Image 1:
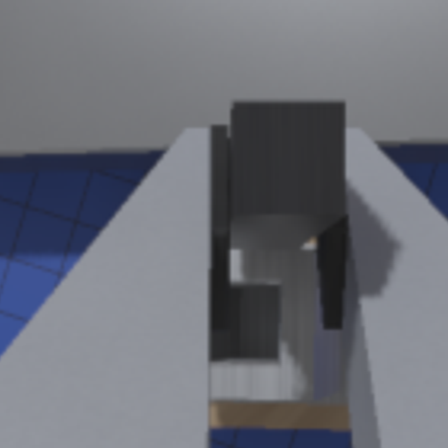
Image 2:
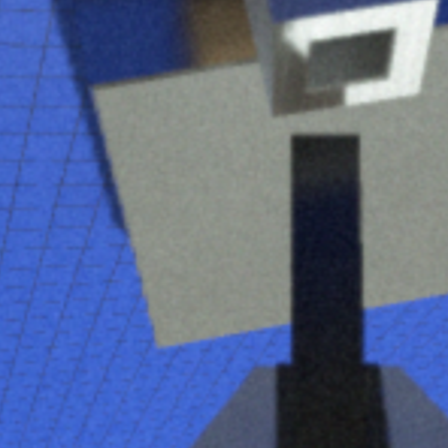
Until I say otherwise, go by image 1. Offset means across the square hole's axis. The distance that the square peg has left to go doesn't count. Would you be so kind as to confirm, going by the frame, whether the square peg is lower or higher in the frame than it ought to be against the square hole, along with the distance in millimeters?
Higher, 14 mm
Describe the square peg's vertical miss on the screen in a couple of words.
Too far up
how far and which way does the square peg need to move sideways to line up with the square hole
4 mm left
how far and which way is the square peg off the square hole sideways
4 mm right
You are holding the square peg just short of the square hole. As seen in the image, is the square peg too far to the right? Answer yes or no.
Yes
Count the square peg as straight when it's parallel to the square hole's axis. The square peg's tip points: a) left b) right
a
